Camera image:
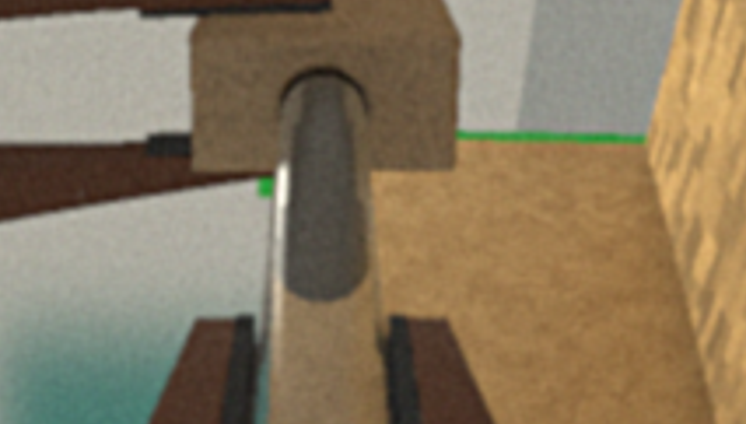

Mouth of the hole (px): (323, 109)
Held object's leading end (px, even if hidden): (323, 114)
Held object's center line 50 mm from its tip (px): (322, 219)
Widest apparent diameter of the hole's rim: 88 px
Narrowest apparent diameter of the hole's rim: 83 px
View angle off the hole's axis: 18 deg
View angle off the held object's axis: 18 deg
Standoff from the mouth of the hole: 4.4 mm
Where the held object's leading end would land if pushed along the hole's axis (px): (323, 107)
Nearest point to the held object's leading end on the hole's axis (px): (323, 117)

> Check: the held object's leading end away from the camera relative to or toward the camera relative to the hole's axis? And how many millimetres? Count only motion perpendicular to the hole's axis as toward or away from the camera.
Toward, 0.5 mm

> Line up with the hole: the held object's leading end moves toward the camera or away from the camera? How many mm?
Away, 0.5 mm

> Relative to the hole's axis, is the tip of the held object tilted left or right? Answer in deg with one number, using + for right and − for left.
0

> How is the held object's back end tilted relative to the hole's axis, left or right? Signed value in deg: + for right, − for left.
0
